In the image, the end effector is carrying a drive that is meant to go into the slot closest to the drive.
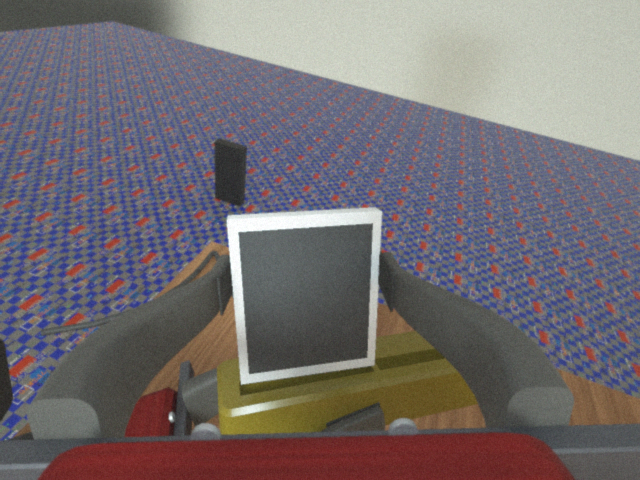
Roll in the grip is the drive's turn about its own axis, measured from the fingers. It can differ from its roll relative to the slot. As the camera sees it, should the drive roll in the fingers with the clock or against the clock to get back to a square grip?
with the clock
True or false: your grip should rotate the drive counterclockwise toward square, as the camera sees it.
False
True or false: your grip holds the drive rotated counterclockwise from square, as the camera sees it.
True
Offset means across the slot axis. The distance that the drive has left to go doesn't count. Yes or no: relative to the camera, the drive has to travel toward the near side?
Yes
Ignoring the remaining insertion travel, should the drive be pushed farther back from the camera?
No.
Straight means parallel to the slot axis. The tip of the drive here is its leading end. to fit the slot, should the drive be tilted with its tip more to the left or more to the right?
left
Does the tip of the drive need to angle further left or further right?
Further left
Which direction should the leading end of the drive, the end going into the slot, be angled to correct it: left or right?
left
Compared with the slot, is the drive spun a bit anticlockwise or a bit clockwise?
clockwise
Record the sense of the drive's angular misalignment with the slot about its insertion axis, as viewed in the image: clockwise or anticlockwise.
clockwise
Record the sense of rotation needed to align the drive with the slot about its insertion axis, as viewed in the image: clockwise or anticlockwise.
anticlockwise
